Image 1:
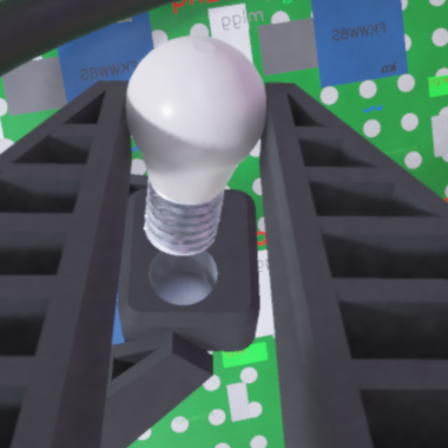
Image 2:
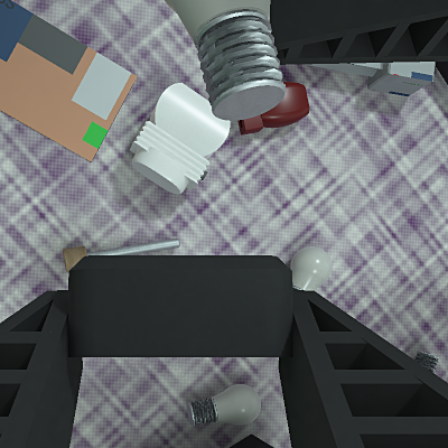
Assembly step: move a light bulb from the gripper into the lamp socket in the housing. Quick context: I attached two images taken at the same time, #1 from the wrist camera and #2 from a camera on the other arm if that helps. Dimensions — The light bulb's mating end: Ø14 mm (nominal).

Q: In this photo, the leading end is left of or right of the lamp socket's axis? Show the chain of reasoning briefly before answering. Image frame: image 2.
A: Leading end at [249, 103], lamp socket at [216, 264]
Gap along the axis ≈ 28.5 mm
Pushed straight in, it lands at [249, 263]
Its miss has a component of 32.7 px right
Scale that way ≈ 5.67 px/mm
Offset = 32.7 / 5.67 = 5.8 mm
Answer: right
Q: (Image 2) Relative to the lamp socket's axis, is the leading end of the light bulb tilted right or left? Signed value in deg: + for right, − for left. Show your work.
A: Leading end at [249, 103]
10 mm back along its center line: [236, 51]
If it were straight, that would be at [249, 47]
The difference has a component of 12.7 px left
At about 5.64 px/mm, that's 12.7 / 5.64 = 2.3 mm
Its back end leans asin(2.3 / 10) = 13° that way, so its leading end points right
Answer: 13
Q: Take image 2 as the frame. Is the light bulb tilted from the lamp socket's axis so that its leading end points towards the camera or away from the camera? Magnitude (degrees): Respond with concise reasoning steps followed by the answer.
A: Leading end at [249, 103]
10 mm back along its center line: [236, 51]
If it were straight, that would be at [249, 47]
The difference has a component of 1.8 px away from the camera
At about 2.43 px/mm, that's 1.8 / 2.43 = 0.7 mm
Its back end leans asin(0.7 / 10) = 4° that way, so its leading end points towards the camera
Answer: 4° towards
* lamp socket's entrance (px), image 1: [183, 273]
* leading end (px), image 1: [180, 229]
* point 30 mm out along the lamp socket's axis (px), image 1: [181, 199]
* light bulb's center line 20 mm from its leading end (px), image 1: [191, 148]
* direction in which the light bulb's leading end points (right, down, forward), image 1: [-0.11, 0.77, 0.63]
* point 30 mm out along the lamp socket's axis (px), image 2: [216, 95]
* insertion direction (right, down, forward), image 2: [0.00, 1.00, -0.01]
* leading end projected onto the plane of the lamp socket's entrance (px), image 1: [182, 296]
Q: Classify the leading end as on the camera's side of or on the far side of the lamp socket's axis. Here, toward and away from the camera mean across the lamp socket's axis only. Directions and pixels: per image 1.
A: camera's side
